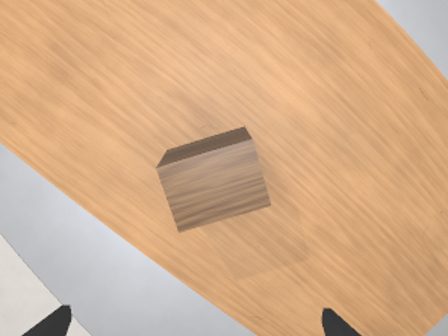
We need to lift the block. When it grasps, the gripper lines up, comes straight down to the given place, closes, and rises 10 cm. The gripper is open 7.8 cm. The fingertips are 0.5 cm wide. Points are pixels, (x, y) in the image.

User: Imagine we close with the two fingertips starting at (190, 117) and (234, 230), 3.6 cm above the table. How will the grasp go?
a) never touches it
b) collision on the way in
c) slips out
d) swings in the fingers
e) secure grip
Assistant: e
